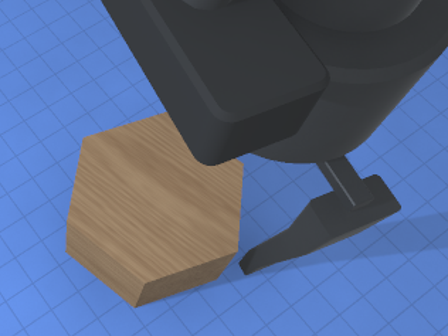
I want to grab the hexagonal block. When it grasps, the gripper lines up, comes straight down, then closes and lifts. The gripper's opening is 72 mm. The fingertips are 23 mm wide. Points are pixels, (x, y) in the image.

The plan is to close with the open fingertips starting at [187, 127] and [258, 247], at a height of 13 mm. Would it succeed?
No
